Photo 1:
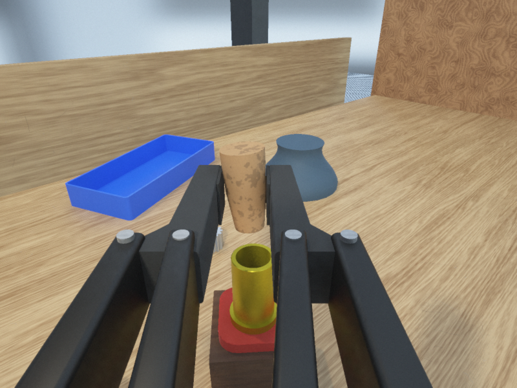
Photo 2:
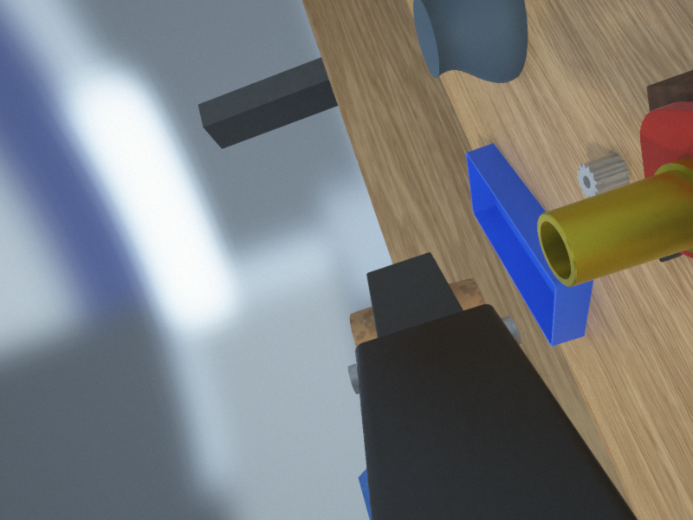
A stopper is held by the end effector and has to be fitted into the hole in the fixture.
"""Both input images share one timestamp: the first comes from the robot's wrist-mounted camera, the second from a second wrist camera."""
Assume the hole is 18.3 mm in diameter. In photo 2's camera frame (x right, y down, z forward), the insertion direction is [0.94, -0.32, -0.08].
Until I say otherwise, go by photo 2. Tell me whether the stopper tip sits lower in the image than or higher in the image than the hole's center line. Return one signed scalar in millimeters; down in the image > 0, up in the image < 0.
+7.0
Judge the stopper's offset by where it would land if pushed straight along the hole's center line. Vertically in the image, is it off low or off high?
Low
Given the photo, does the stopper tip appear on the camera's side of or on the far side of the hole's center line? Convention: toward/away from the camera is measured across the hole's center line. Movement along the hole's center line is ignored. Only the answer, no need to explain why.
Camera's side
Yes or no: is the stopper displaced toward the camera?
Yes
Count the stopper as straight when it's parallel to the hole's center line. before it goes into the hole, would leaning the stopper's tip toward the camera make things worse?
yes
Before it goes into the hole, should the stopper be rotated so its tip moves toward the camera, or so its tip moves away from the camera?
It should be rotated so its tip moves away from the camera.
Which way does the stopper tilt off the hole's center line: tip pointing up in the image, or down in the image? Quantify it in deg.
2 deg up
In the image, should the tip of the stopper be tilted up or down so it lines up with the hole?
down
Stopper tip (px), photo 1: [249, 225]
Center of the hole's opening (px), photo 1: [253, 256]
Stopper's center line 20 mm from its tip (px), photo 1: [245, 185]
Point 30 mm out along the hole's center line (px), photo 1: [252, 206]
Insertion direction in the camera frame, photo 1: [0.00, 0.88, 0.47]
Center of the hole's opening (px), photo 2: [554, 250]
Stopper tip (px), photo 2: [482, 299]
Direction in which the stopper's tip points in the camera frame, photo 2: [0.92, -0.36, -0.17]
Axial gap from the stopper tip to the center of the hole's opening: 26.3 mm
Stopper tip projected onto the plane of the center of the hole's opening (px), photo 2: [574, 269]
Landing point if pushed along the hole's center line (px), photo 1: [250, 271]
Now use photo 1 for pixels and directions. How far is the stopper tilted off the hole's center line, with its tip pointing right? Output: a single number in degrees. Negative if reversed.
+4
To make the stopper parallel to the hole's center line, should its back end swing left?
No
